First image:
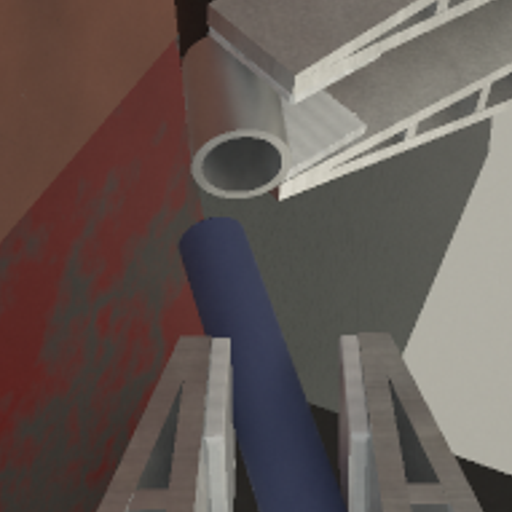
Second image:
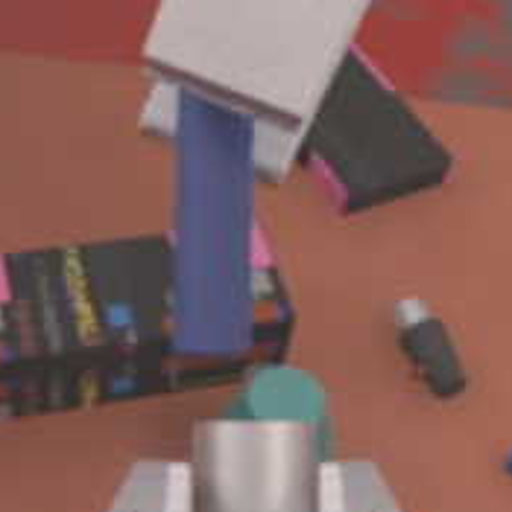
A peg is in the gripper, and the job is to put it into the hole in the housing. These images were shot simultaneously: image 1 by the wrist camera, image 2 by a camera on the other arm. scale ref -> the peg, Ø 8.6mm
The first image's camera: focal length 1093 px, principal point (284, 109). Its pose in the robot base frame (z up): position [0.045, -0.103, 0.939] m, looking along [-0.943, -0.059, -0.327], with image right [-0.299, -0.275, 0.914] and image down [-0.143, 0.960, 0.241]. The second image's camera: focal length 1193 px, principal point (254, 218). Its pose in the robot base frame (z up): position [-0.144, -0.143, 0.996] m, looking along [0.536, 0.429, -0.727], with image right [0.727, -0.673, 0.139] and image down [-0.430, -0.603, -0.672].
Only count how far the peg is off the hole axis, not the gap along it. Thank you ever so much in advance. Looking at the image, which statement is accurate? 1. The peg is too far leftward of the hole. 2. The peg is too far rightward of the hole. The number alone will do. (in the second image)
1

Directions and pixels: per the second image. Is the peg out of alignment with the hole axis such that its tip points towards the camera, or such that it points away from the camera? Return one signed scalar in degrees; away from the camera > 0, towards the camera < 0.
10

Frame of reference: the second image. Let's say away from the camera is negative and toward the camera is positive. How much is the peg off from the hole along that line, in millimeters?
-4.6 mm

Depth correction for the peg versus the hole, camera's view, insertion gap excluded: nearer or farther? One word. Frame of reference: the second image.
nearer

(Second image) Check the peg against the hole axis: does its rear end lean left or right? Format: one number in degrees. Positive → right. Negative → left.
1

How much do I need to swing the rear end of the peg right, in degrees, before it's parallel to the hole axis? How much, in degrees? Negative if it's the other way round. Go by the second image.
-1
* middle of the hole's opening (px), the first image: (242, 165)
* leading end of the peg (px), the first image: (210, 236)
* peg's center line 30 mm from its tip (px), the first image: (281, 445)
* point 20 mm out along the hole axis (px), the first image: (260, 292)
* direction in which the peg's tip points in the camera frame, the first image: [-0.30, -0.67, 0.68]
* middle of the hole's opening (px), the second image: (254, 423)
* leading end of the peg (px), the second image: (211, 354)
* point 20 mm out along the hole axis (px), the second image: (254, 236)
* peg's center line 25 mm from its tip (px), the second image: (215, 127)
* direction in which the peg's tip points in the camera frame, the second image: [-0.02, 1.00, -0.02]
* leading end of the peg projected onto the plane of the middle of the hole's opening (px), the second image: (210, 423)
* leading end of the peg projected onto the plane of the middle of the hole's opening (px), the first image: (205, 191)

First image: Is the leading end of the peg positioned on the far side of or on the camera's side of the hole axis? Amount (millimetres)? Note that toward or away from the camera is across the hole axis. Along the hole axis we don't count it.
far side, 4.1 mm

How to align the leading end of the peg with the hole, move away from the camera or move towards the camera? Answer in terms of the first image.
towards

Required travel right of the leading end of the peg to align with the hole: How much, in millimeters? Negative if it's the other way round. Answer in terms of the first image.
5.1

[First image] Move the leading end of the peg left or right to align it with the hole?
right
